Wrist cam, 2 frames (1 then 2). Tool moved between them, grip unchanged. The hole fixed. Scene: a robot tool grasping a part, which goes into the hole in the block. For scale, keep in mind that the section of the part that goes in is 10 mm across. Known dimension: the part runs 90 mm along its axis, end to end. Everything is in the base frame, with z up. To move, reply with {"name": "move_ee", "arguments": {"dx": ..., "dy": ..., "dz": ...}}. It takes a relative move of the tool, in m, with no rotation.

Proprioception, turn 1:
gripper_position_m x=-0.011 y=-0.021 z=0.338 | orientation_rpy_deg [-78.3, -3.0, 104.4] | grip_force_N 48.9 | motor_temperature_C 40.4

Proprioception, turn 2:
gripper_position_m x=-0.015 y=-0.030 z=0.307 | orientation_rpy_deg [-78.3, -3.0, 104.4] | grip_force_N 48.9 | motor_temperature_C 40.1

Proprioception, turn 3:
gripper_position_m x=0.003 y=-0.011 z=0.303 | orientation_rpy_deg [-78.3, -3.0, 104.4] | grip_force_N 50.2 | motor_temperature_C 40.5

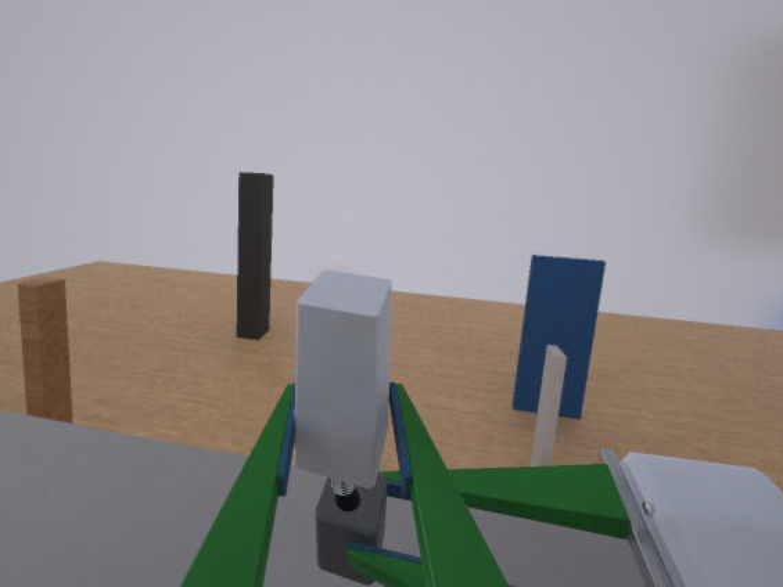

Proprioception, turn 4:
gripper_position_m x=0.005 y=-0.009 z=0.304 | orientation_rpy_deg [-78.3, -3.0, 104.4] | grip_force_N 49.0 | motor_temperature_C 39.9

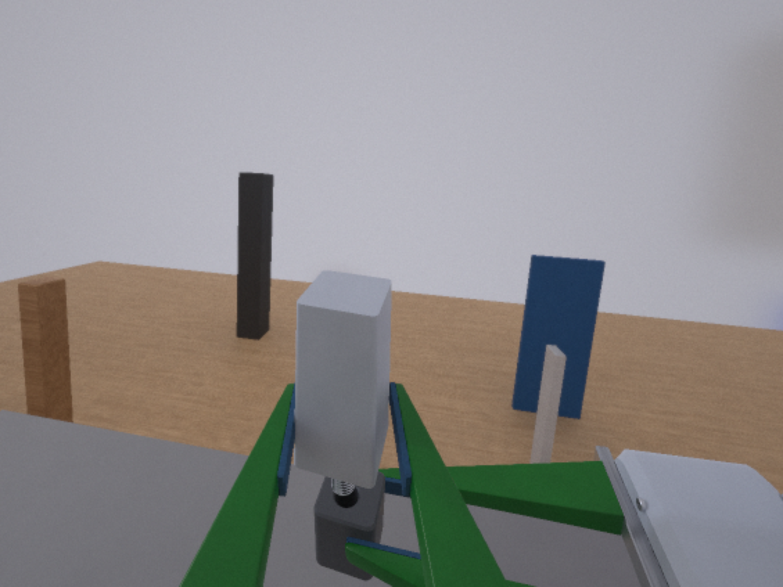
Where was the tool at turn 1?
x=-0.011 y=-0.021 z=0.338
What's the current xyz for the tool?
x=0.005 y=-0.009 z=0.304
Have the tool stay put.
{"name": "move_ee", "arguments": {"dx": 0.000, "dy": 0.000, "dz": 0.000}}
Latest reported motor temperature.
39.9 C
